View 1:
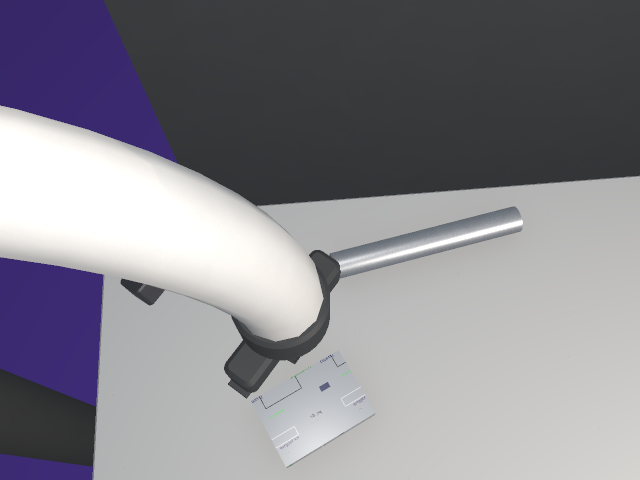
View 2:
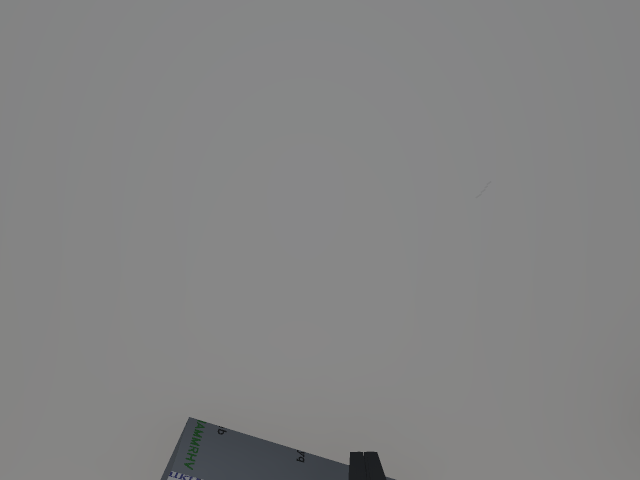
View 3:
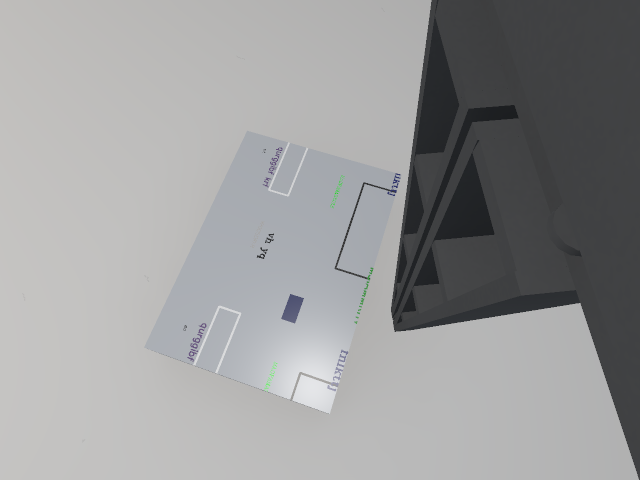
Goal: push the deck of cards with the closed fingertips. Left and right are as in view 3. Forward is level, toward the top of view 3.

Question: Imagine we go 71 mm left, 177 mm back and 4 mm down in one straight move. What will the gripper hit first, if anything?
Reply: Nothing
